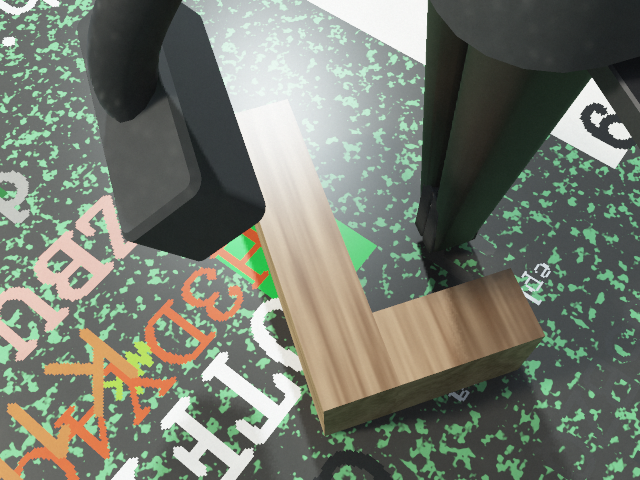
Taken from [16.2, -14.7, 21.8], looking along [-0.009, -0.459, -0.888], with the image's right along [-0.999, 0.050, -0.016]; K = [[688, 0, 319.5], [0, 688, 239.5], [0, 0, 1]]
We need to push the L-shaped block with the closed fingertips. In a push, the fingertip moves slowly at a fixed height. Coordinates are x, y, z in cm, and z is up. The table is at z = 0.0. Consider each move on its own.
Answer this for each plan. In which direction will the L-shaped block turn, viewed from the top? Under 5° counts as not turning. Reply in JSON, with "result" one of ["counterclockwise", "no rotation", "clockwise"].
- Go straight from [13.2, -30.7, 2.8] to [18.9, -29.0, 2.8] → {"result": "counterclockwise"}
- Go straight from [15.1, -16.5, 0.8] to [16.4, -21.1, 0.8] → {"result": "clockwise"}
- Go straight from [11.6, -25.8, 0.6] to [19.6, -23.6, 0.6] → {"result": "counterclockwise"}
